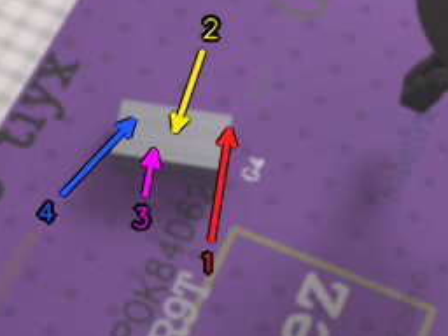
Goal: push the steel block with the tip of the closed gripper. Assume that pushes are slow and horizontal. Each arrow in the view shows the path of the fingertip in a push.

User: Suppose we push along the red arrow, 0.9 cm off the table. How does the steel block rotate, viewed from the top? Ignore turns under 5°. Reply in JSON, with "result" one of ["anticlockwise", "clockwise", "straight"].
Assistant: {"result": "anticlockwise"}
